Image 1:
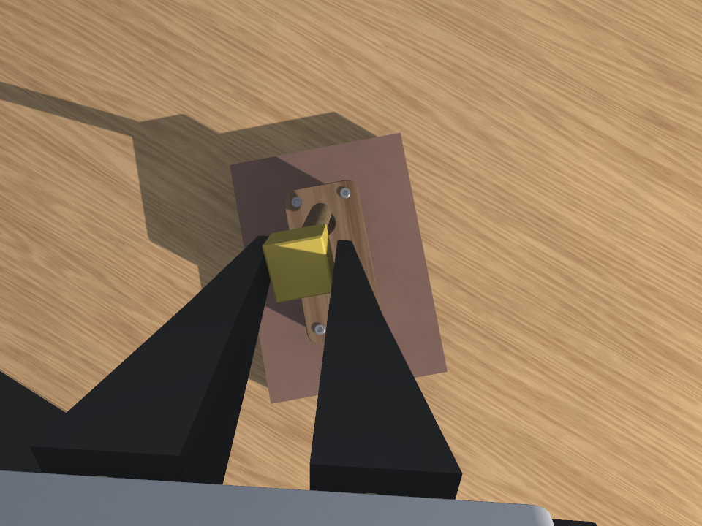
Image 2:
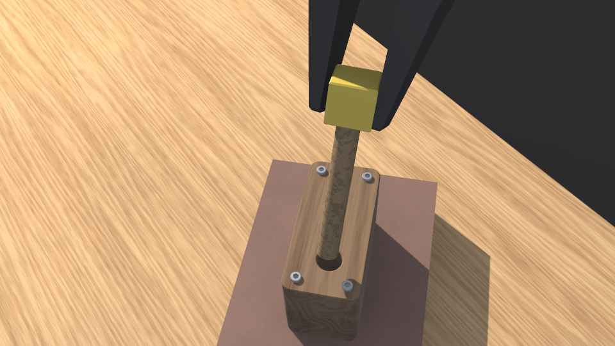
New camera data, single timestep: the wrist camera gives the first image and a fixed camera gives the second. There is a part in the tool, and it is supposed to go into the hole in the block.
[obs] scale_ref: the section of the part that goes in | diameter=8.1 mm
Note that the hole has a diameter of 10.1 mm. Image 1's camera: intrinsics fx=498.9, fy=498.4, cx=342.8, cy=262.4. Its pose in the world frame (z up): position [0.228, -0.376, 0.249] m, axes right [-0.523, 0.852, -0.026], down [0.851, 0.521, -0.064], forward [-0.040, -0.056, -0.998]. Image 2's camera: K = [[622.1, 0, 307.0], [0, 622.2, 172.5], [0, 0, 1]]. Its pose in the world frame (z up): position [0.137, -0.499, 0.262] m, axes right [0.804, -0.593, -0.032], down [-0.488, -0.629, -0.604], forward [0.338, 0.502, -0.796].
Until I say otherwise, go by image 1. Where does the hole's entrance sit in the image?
(322, 223)
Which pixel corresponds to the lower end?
(320, 213)
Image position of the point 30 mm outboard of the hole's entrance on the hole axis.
(316, 210)
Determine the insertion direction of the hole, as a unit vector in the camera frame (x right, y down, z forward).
[0.03, 0.06, 1.00]
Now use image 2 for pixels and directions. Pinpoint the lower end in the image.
(327, 252)
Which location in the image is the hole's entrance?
(329, 259)
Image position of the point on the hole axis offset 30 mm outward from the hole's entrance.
(329, 217)
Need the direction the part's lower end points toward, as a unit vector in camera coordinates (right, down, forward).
[-0.11, 0.83, 0.55]
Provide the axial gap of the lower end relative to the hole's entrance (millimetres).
9.2
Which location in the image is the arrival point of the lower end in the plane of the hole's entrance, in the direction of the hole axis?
(327, 264)
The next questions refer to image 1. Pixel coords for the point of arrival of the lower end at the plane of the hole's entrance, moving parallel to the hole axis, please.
(322, 216)
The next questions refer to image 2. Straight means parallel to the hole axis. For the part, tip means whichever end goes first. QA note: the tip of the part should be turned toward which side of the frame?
Right
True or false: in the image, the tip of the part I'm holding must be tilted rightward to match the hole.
True
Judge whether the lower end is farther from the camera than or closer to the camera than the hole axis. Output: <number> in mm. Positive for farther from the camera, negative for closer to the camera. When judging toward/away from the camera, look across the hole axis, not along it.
-2.4
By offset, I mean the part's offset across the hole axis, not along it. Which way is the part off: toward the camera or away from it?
Toward the camera, 2.4 mm.
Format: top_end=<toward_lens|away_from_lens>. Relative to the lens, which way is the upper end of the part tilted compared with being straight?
top_end=away_from_lens
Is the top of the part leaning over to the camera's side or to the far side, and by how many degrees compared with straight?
To the far side, 19.0 degrees.
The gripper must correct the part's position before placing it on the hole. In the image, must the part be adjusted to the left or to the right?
To the right
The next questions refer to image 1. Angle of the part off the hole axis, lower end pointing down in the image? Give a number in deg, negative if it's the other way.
-20.5
